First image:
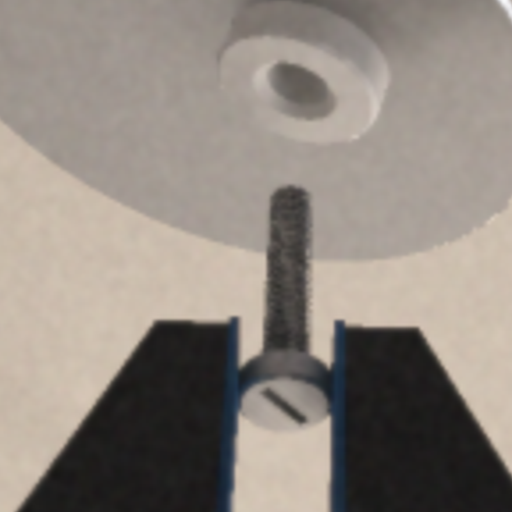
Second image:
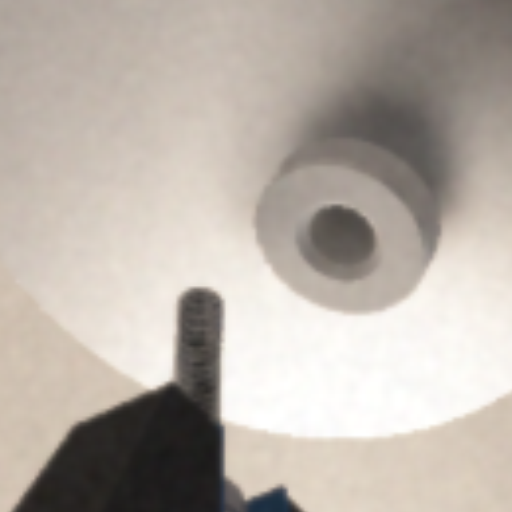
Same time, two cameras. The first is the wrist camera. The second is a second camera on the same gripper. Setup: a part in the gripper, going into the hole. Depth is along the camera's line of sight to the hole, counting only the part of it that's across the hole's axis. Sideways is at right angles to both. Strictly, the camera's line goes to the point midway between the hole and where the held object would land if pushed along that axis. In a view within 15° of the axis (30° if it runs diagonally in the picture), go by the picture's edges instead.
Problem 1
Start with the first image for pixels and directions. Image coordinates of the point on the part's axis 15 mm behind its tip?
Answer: [287, 321]

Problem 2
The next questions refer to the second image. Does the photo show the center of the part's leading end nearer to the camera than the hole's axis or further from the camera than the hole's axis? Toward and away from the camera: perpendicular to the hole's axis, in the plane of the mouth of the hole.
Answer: Further

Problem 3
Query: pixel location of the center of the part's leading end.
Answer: [200, 302]

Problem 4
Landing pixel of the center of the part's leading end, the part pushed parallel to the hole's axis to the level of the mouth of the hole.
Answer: [210, 288]

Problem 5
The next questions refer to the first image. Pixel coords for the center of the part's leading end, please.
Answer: [291, 199]

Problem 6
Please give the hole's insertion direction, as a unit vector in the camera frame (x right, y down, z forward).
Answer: [0.32, -0.67, 0.67]

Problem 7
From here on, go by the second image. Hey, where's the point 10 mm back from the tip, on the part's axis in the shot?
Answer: [196, 390]

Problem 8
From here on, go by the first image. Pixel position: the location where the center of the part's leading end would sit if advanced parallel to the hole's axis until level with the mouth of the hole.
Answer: [298, 180]

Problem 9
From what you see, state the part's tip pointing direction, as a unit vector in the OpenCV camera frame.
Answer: [0.02, -0.51, 0.86]

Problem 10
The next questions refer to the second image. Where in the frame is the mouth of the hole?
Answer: [338, 241]

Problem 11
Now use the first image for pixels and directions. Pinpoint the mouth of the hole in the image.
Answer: [294, 91]

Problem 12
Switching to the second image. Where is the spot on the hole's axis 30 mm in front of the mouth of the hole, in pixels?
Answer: [190, 482]

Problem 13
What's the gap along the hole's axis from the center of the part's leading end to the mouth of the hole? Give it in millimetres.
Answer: 2 mm

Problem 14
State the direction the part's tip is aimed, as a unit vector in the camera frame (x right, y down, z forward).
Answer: [0.02, -0.51, 0.86]

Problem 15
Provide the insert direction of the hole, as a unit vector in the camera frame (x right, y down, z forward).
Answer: [0.38, -0.38, 0.84]
